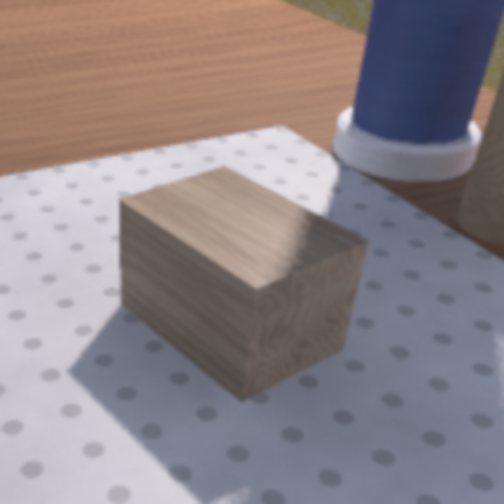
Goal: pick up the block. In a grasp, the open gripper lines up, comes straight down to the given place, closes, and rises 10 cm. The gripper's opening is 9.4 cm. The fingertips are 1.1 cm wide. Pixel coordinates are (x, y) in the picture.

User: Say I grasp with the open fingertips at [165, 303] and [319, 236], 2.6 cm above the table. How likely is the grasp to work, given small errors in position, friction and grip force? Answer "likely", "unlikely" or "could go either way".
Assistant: likely
